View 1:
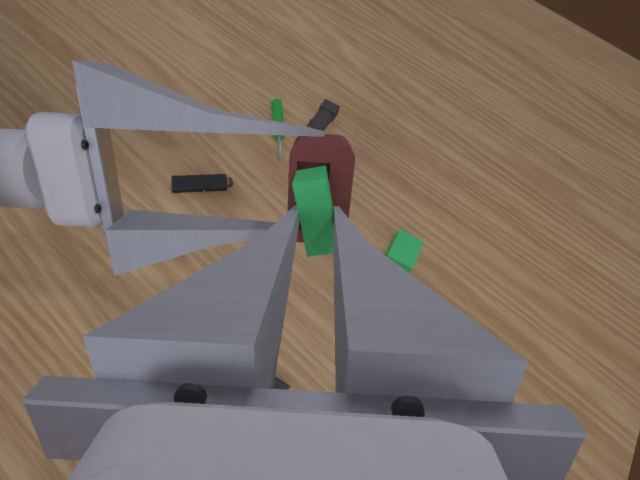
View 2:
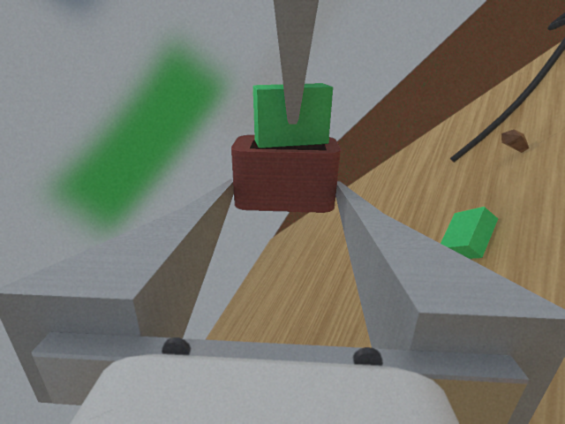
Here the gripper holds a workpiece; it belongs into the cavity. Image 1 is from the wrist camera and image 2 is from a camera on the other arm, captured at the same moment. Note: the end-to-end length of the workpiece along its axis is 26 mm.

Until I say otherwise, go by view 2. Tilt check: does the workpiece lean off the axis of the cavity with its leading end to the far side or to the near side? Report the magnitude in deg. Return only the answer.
Far side, 1.2°

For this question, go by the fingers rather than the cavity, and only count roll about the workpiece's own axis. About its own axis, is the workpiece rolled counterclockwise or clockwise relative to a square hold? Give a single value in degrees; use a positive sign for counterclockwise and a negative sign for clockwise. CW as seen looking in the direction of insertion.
12.0

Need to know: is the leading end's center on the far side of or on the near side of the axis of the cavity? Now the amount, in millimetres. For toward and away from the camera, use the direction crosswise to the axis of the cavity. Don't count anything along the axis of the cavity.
Far side, 3.2 mm

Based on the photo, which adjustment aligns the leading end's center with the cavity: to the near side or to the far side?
Near side

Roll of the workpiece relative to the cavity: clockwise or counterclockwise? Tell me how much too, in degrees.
Counterclockwise, 13.9°

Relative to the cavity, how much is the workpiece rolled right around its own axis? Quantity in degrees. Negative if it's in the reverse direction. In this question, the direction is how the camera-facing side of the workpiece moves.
13.9

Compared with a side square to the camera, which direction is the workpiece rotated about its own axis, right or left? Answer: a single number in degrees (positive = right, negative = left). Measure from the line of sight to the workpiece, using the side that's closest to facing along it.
13.7

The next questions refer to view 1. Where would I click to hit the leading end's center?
[317, 201]

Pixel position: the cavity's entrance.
[311, 198]

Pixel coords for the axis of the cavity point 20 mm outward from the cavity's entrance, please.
[310, 211]

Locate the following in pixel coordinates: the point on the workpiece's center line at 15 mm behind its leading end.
[316, 211]

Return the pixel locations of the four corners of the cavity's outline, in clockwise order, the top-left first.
[297, 161], [330, 163], [324, 232], [294, 230]

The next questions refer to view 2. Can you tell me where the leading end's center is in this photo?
[290, 142]

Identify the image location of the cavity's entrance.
[288, 145]

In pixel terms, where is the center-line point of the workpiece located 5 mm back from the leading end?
[291, 132]

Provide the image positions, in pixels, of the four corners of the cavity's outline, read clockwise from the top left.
[253, 140], [323, 141], [326, 150], [249, 148]

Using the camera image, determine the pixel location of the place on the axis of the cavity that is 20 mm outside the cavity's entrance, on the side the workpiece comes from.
[289, 102]

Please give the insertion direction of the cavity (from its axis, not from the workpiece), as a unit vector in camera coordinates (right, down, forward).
[0.00, 0.89, 0.46]

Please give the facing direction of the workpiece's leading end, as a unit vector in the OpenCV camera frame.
[0.01, 0.88, 0.48]

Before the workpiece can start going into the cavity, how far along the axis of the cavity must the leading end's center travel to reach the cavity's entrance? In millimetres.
0.7 mm

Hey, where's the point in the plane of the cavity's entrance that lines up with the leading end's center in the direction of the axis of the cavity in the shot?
[290, 143]

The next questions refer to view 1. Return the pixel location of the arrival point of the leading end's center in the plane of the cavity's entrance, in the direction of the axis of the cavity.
[317, 201]
